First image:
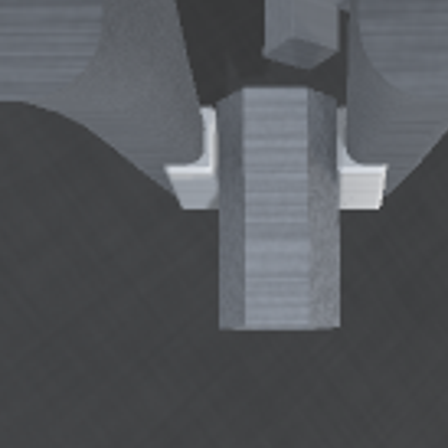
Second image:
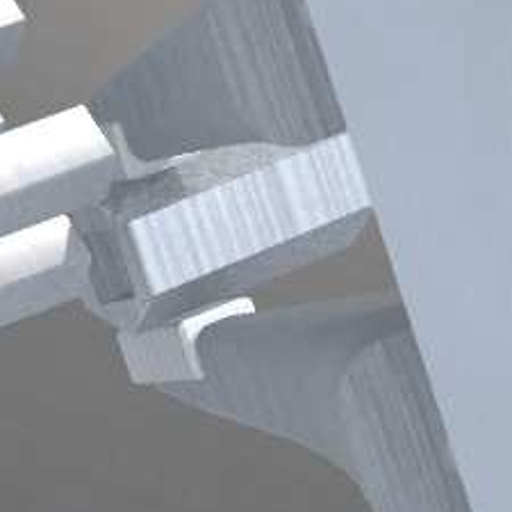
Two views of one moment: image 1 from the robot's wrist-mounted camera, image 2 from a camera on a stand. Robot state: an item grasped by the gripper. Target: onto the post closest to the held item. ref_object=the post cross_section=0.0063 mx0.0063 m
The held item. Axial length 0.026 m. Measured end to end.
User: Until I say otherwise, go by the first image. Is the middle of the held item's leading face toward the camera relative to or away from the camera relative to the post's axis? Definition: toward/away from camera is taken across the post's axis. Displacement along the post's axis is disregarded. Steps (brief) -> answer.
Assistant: The first image: leading end at (277, 99), post at (300, 53)
The second image: leading end at (105, 267), post at (69, 250)
Let g be the gap along the axis, d the offset away from the first image's camera, and s the offset to the right in the first image
s ≈ -2.6 mm
In the first image it looks 5.1 mm out along the axis: 0.91 g + 0.42 d = 5.1
In the second image it looks 2.5 mm out along the axis: 0.92 g - 0.39 d + 0.01 s = 2.5
Solving: g = 4.1 mm, d = 3.2 mm
Answer: away

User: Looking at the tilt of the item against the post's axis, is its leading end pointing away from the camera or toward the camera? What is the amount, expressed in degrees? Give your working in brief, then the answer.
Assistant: If it were straight, the item would be seen about 67° from end-on
It's seen about 76° from end-on
Its back end leans 76 - 67 = 9° away from the camera, so its leading end points toward the camera
Answer: toward, 9 deg

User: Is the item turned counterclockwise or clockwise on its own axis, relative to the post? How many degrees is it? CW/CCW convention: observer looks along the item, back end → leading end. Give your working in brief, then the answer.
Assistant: Across its leading end, its midline runs from (221, 100) to (333, 98)
Matched to the post, that would run from (228, 91) to (324, 106)
So it's rolled about 34° counterclockwise
Answer: counterclockwise, 34 deg

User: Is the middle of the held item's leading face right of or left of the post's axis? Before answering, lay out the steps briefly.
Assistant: Leading end at (277, 99), post at (300, 53)
Gap along the axis ≈ 4.1 mm
Pushed straight on, it lands at (277, 65)
Its miss has a component of 22.8 px left
Scale that way ≈ 8.71 px/mm
Offset = 22.8 / 8.71 = 2.6 mm
Answer: left

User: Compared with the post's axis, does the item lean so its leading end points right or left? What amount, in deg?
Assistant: left, 1 deg

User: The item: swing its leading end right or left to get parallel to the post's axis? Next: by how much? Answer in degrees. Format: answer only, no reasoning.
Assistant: right, 1 deg

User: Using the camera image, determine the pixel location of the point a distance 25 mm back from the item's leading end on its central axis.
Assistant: (280, 315)

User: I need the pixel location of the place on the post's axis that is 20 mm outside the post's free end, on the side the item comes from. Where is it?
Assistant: (299, 223)

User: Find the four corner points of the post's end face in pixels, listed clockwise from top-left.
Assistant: (262, 57), (292, 36), (339, 50), (308, 70)

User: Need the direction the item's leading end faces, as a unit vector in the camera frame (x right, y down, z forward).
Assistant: [-0.01, -1.00, 0.04]

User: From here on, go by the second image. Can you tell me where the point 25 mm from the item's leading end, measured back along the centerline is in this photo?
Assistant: (316, 180)

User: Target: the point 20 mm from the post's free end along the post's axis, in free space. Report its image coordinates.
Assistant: (259, 179)

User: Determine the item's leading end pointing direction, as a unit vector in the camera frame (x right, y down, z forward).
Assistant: [-0.84, 0.35, -0.41]

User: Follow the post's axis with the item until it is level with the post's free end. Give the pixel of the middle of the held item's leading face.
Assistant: (65, 282)

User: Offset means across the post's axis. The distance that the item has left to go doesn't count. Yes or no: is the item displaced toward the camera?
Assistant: No

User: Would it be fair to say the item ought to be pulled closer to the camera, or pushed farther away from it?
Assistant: pulled

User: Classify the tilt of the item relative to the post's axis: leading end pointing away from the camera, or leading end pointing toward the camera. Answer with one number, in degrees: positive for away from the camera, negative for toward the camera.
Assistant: -8

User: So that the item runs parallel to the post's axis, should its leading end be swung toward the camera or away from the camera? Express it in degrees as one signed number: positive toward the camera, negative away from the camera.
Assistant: -8

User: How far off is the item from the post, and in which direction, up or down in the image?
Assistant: 2.5 mm down

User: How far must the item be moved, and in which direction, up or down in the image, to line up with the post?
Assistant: 2.5 mm up
